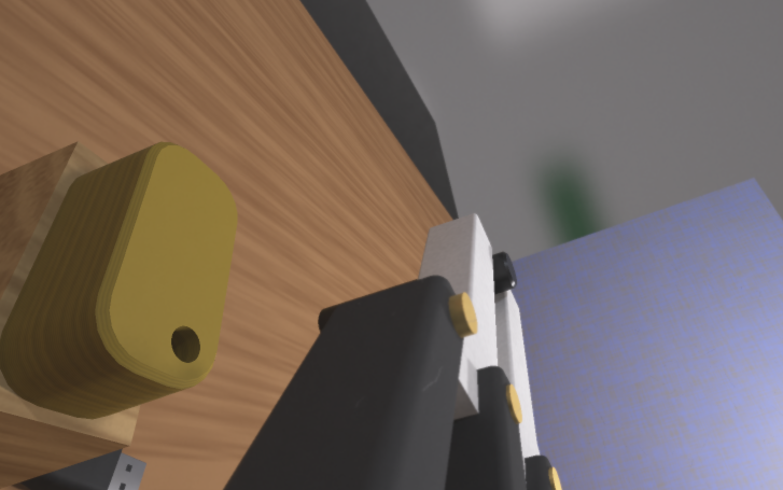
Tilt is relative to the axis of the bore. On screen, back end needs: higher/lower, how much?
Higher, 2°
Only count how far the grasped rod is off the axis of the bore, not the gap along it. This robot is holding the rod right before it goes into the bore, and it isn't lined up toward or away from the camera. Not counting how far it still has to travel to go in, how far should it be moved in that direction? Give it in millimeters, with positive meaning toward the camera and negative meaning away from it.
+4.5 mm
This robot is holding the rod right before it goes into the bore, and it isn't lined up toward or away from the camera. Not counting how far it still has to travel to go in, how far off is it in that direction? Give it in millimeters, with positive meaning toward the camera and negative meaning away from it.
-4.5 mm
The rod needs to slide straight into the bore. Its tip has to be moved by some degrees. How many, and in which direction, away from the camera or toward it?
3 degrees, toward the camera.
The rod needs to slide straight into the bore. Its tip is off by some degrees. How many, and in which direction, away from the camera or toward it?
3 degrees, away from the camera.
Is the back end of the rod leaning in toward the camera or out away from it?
toward
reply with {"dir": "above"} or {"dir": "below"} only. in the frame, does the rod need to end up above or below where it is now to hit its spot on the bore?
{"dir": "above"}
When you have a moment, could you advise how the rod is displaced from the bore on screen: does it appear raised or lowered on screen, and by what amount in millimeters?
Lowered, 6.2 mm
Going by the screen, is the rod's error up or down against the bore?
The error is down on the screen.
